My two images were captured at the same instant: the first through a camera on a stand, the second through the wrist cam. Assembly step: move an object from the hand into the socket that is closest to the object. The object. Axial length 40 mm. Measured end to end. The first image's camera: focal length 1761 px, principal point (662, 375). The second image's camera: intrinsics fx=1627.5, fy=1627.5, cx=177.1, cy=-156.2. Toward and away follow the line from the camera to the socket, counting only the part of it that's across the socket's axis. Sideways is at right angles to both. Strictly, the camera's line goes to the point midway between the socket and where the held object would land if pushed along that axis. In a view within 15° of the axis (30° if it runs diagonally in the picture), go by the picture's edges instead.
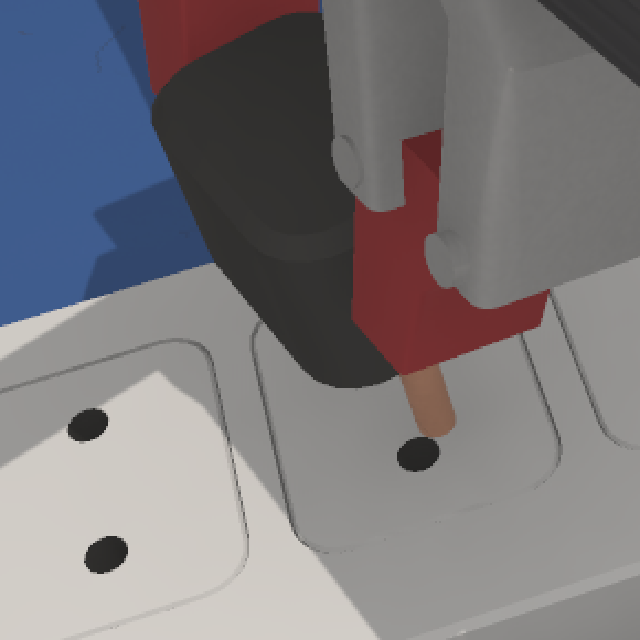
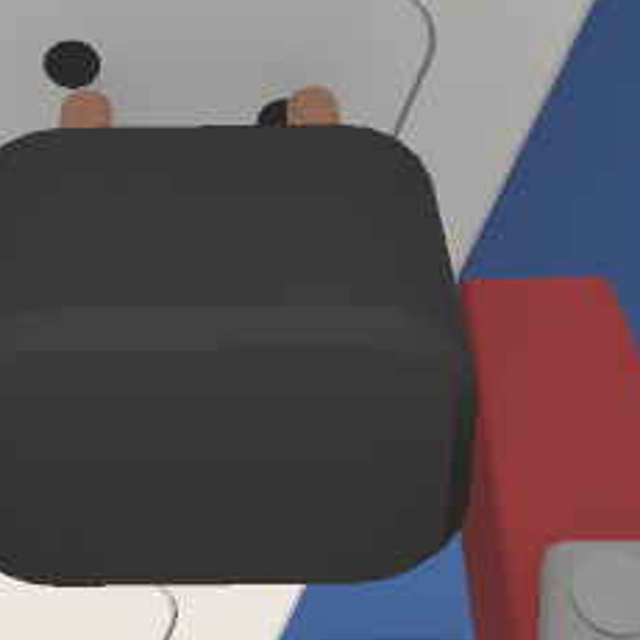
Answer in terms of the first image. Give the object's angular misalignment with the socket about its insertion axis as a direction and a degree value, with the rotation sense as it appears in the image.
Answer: anticlockwise 19 deg
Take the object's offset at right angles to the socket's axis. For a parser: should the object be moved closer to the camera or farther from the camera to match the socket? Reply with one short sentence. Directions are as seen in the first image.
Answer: It should be moved closer to the camera.
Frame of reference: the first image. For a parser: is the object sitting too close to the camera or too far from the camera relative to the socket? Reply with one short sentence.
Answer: It is too far from the camera.
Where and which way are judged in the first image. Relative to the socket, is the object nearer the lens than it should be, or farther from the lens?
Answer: Farther
